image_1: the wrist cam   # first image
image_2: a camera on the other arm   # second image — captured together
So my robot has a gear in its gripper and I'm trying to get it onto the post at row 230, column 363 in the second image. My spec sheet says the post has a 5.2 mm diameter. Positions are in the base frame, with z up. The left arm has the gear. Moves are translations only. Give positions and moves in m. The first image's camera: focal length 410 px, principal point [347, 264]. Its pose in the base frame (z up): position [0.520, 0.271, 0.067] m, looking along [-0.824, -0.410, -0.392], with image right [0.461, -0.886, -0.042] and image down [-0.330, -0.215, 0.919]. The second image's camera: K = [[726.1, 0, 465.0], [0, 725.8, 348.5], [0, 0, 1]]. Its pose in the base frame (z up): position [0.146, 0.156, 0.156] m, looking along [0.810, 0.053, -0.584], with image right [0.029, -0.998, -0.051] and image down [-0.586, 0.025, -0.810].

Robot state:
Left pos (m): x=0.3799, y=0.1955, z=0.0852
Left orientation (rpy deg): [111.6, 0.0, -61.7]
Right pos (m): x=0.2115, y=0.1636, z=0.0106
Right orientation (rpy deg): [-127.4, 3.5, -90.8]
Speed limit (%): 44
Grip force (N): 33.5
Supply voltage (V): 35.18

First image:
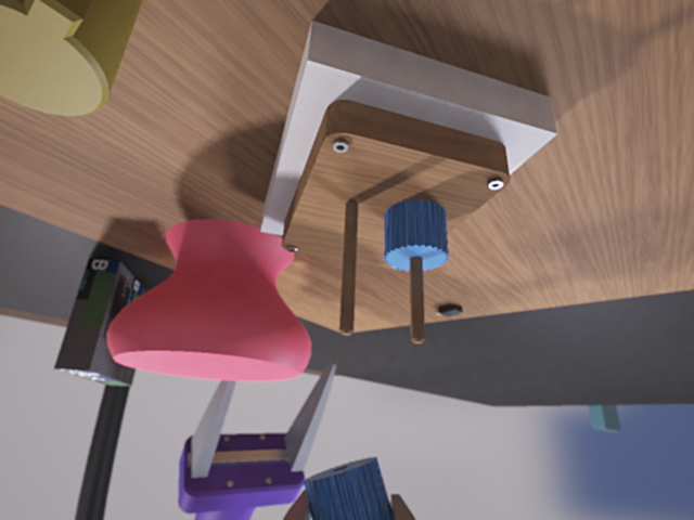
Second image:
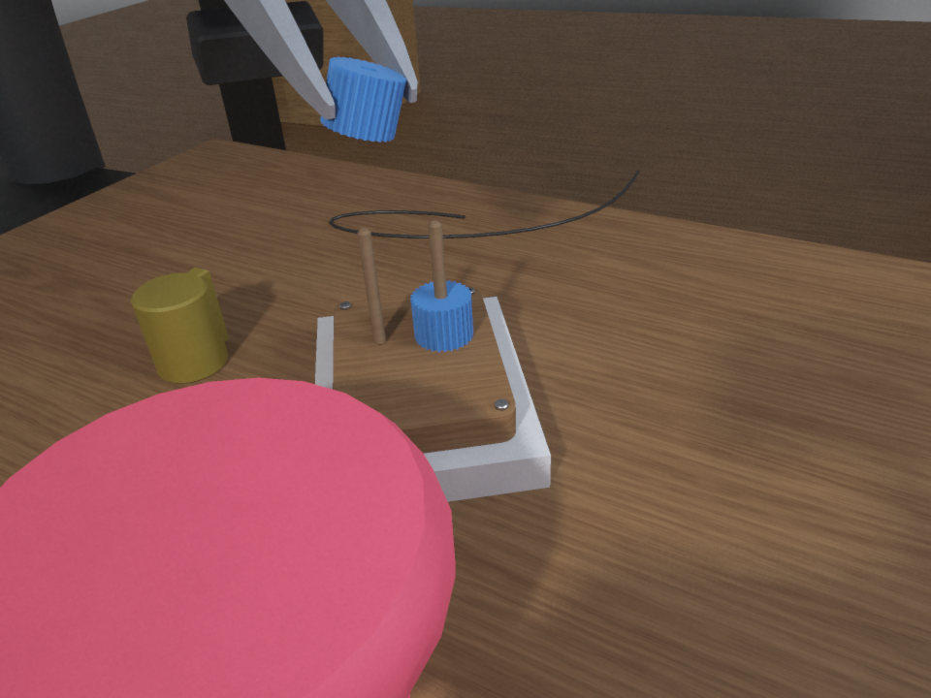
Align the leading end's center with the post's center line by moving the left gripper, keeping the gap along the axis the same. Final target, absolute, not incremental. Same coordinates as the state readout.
x=0.3898, y=0.2006, z=0.0852
